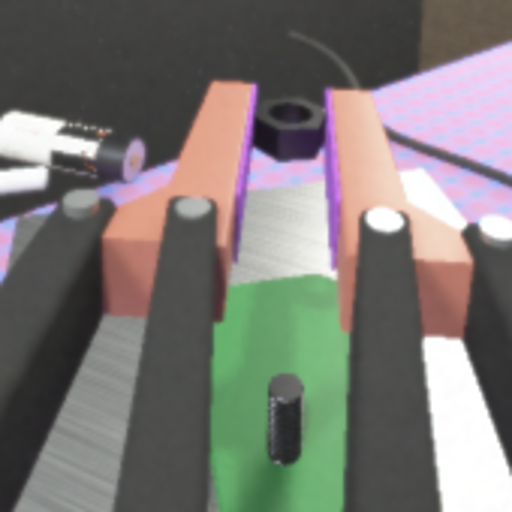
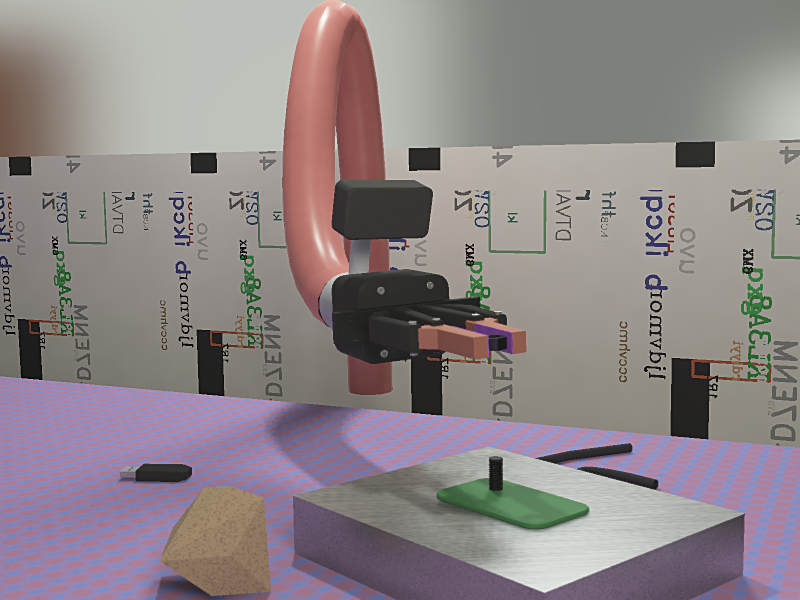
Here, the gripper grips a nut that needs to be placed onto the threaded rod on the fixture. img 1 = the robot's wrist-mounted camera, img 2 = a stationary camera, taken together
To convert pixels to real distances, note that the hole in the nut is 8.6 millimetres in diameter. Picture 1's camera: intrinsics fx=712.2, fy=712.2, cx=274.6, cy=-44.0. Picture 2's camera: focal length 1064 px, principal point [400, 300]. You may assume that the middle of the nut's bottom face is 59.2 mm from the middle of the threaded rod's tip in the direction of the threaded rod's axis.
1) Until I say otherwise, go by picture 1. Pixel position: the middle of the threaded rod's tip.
[286, 386]
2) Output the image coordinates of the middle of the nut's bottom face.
[288, 145]
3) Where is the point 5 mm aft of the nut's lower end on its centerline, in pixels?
[290, 121]
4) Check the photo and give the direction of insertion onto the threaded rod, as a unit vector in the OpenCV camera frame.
[-0.02, 0.97, 0.23]
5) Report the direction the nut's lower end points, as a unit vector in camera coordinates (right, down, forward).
[-0.05, 0.97, 0.23]
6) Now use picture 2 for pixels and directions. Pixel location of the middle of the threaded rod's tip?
[495, 457]
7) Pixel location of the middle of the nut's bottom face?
[493, 348]
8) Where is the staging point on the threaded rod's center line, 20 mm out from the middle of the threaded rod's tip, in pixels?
[495, 421]
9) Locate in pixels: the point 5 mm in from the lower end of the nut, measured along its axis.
[493, 339]
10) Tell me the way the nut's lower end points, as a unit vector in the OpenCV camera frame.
[0.05, 0.99, 0.14]
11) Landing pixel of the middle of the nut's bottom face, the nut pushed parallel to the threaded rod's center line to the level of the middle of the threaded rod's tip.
[493, 456]
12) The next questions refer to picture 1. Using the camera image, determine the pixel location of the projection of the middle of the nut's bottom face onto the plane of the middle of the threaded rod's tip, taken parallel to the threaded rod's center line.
[282, 398]
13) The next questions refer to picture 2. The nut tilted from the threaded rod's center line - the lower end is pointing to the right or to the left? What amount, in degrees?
1.8° right
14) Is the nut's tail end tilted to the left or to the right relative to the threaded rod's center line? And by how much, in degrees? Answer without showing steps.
1.8° left
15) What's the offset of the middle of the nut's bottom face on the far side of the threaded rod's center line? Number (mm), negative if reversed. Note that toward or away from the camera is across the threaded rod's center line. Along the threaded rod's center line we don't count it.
3.1
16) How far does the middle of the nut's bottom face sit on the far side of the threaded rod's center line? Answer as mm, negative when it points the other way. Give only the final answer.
3.1
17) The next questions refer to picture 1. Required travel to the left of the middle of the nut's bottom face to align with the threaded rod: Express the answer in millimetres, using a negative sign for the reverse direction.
-0.7
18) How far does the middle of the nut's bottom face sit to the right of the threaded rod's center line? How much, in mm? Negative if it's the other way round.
-0.7
